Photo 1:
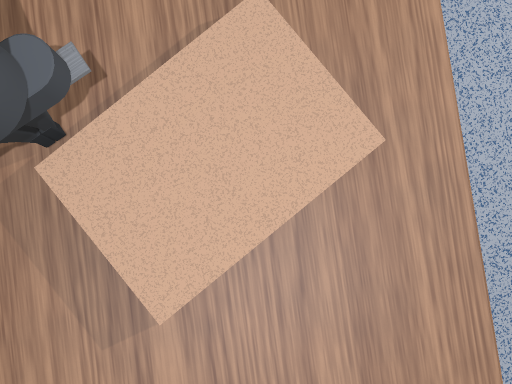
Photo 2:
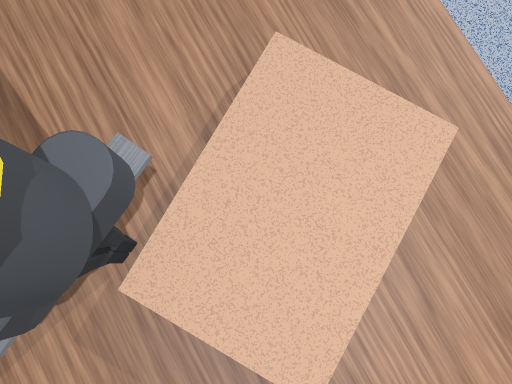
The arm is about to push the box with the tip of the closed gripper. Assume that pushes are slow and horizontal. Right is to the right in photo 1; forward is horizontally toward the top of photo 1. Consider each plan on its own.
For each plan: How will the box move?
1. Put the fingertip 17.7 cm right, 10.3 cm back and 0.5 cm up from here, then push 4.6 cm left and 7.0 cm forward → It slides along with almost no turn.
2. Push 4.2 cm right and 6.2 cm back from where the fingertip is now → It slides, and turns counterclockwise by about 25° (seen from above).
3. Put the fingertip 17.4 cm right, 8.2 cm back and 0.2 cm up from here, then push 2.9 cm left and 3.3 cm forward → It slides along with almost no turn.
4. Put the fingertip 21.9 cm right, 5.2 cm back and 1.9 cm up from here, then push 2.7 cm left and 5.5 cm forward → It slides, and turns counterclockwise by about 15° (seen from above).
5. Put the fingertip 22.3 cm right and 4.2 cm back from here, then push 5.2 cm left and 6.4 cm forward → It slides, and turns counterclockwise by about 25° (seen from above).
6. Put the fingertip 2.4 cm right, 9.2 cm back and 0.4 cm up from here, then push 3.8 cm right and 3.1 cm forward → It slides along with almost no turn.
